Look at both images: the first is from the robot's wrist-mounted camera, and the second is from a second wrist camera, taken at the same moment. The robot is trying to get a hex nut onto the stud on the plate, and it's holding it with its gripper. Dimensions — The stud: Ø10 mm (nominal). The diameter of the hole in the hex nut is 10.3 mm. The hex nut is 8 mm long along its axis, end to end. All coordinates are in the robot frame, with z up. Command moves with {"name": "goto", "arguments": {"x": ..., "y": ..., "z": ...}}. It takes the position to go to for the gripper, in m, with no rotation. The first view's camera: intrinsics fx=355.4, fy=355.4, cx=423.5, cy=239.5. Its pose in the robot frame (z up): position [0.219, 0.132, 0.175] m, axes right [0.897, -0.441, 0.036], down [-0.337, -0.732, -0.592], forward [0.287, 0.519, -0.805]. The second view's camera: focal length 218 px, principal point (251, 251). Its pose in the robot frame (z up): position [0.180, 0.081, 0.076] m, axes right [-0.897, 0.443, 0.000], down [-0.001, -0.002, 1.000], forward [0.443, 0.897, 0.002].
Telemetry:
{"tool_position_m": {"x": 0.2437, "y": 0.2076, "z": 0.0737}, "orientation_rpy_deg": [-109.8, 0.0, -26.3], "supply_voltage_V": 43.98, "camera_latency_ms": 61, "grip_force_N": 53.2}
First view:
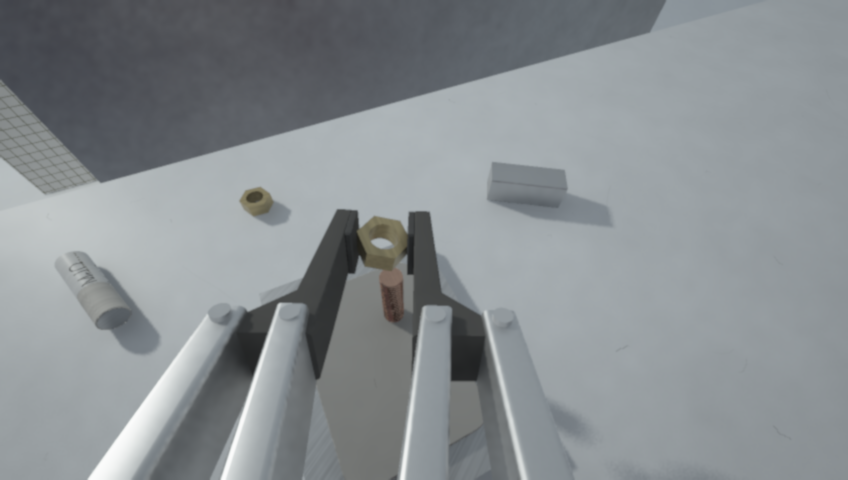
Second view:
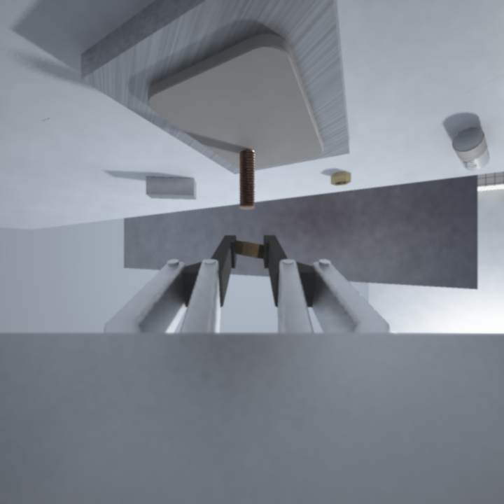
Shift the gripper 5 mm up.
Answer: {"name": "goto", "arguments": {"x": 0.2437, "y": 0.2076, "z": 0.0787}}
